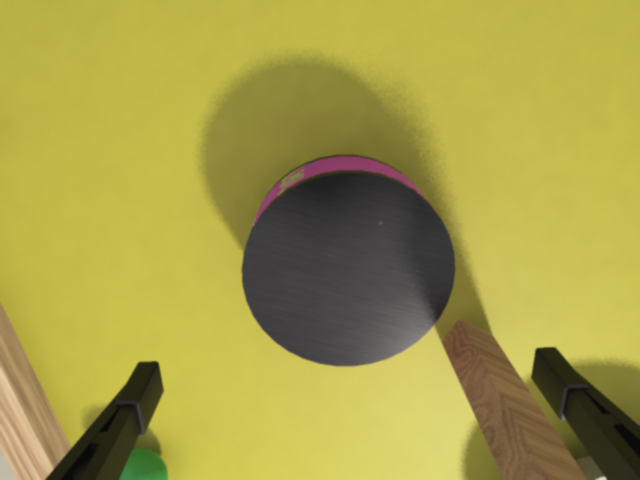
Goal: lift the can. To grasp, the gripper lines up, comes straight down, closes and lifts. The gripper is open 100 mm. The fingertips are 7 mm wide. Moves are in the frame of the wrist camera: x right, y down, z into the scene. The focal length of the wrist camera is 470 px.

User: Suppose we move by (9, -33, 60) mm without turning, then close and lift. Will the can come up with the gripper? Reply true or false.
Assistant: true

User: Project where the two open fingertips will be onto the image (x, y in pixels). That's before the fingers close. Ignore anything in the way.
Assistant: (236, 249) and (487, 241)

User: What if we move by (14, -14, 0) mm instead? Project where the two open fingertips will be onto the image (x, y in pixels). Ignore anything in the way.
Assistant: (213, 325) and (583, 312)

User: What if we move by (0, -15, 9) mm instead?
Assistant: (172, 313) and (517, 301)

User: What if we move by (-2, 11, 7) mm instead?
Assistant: (164, 406) and (514, 394)

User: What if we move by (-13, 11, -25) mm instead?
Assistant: (61, 460) and (523, 443)
